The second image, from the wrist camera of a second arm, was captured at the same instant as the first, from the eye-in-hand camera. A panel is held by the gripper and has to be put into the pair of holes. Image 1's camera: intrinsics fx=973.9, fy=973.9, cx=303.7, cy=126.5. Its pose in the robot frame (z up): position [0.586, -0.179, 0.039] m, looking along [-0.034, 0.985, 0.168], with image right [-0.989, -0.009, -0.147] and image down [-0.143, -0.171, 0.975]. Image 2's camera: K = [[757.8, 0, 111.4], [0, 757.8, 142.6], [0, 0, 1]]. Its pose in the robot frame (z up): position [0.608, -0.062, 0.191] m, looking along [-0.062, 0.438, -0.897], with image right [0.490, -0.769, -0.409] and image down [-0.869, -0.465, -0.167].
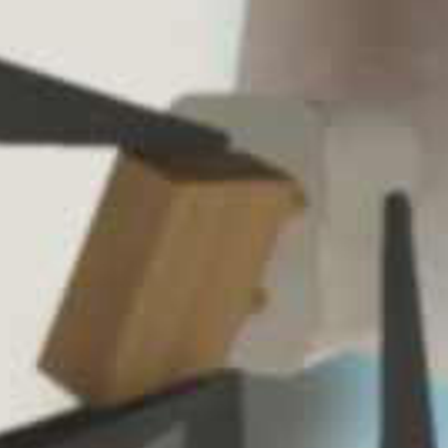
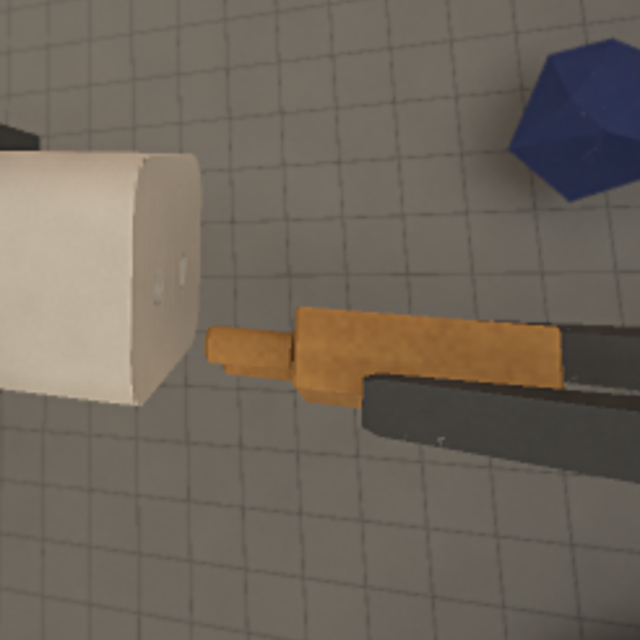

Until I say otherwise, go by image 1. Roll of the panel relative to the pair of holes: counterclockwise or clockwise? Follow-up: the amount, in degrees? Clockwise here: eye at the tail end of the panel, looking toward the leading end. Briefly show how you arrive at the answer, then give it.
Across its leading end, its midline runs from [250, 313] to [302, 188]
Matched to the pair of holes, that would run from [271, 321] to [280, 182]
So it's rolled about 21° clockwise
Final answer: Clockwise, 21°

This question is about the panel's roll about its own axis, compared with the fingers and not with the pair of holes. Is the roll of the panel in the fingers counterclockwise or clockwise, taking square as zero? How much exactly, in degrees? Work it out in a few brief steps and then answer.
Across its leading end, its midline runs from [250, 313] to [302, 188]
Square in the fingers, that would run from [271, 321] to [280, 182]
So it's rolled about 21° clockwise
Final answer: Clockwise, 21°

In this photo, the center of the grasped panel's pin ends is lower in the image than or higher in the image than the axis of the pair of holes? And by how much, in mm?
Lower, 3.2 mm

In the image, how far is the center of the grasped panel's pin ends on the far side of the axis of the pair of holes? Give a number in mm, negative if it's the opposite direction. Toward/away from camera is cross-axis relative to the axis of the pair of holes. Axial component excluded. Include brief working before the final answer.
Image 1: leading end at [275, 251], pair of holes at [243, 235]
Image 2: leading end at [216, 350], pair of holes at [171, 278]
Let g be the gap along the axis, d the offset away from image 1's camera, and s the offset downward in image 1
s ≈ 3.2 mm
In image 1 it looks -4.5 mm out along the axis: 0.5 g + 0.87 d - 0.02 s = -4.5
In image 2 it looks 7.0 mm out along the axis: 0.98 g - 0.09 d - 0.2 s = 7.0
Solving: g = 7.0 mm, d = -9.1 mm
Final answer: -9.1

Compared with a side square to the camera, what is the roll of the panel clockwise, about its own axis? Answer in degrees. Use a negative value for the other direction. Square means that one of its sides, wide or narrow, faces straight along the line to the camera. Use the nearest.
35
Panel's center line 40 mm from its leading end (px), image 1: [109, 279]
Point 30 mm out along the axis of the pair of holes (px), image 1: [130, 249]
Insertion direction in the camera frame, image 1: [0.44, 0.04, 0.90]
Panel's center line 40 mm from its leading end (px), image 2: [527, 381]
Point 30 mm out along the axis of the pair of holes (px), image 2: [386, 294]
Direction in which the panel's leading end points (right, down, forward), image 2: [-0.95, -0.02, 0.30]
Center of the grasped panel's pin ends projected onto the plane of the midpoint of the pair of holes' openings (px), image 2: [168, 346]
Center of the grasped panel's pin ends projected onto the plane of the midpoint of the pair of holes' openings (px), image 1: [297, 248]

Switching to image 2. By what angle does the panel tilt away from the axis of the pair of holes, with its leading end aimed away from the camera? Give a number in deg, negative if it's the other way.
0

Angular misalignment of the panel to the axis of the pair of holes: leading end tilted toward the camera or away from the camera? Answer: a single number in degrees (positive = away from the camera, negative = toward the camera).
0
